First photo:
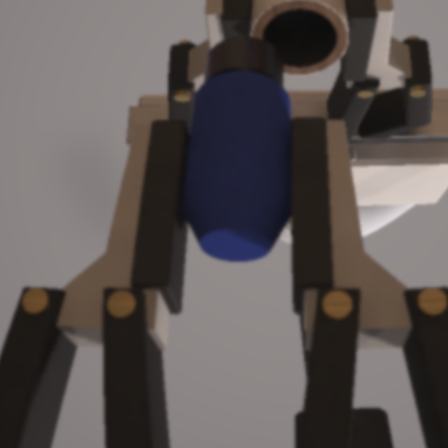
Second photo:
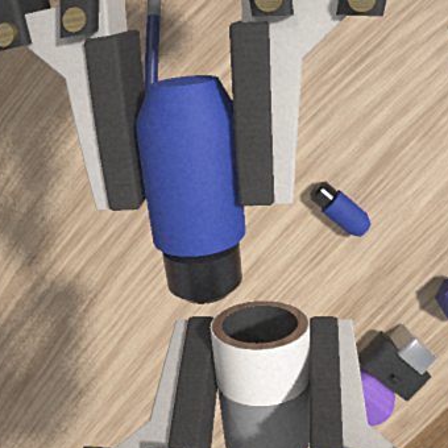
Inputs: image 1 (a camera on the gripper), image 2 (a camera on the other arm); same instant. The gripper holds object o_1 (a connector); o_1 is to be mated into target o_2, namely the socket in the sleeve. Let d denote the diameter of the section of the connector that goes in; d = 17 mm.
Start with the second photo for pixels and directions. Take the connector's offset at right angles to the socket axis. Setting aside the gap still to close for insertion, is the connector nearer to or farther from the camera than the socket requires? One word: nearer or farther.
farther
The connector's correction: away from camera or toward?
Toward the camera.
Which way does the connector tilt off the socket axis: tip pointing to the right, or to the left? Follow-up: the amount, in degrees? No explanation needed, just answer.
1 degree right
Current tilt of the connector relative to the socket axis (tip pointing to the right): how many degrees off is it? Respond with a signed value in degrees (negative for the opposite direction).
1
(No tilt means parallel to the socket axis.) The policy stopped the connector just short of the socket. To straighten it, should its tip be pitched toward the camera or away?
Its tip should be pitched toward the camera.
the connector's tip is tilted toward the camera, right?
no
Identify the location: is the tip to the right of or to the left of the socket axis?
left
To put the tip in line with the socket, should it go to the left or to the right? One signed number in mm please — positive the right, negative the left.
11.7
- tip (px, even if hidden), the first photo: [245, 55]
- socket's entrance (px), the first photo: [299, 39]
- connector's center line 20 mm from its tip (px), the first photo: [241, 127]
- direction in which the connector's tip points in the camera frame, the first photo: [-0.02, -0.81, 0.59]
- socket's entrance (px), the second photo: [259, 323]
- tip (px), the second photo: [206, 289]
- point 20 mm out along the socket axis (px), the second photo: [255, 241]
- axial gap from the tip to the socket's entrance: 7.8 mm
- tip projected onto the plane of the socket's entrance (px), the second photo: [209, 319]
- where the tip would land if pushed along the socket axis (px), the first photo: [246, 34]
